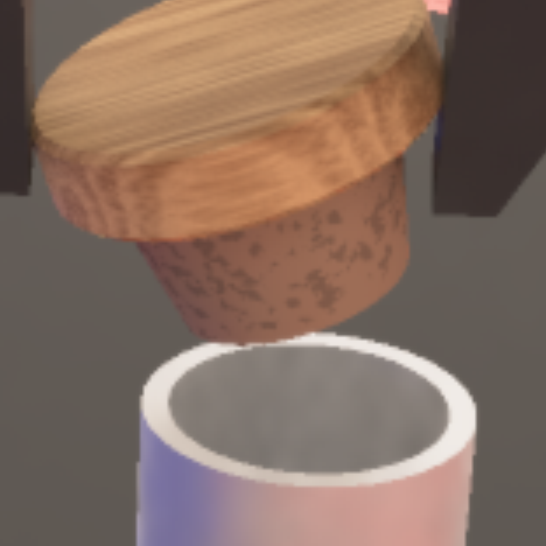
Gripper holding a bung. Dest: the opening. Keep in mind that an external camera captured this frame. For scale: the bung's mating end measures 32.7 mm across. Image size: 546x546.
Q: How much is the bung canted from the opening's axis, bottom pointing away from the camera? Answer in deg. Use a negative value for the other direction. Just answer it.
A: 2
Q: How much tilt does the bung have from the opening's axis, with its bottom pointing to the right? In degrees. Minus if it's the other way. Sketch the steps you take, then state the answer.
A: Bottom at [295, 283]
20 mm back along its center line: [246, 128]
If it were straight, that would be at [305, 120]
The difference has a component of 58.9 px to the left
At about 9.0 px/mm, that's 58.9 / 9.0 = 6.5 mm
Its rear end leans asin(6.5 / 20) = 19° that way, so its bottom points to the right
Final answer: 19
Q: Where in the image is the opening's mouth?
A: [309, 406]
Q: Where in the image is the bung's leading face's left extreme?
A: [184, 311]
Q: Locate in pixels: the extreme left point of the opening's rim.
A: [168, 398]
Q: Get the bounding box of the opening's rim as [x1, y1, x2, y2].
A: [169, 344, 449, 473]
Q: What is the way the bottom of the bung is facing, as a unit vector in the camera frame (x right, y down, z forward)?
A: [0.30, 0.80, 0.52]
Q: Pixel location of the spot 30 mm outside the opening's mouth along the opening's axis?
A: [324, 167]
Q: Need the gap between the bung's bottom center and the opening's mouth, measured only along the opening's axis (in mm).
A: 15.4
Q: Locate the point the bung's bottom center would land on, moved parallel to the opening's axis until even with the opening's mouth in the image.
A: [288, 404]
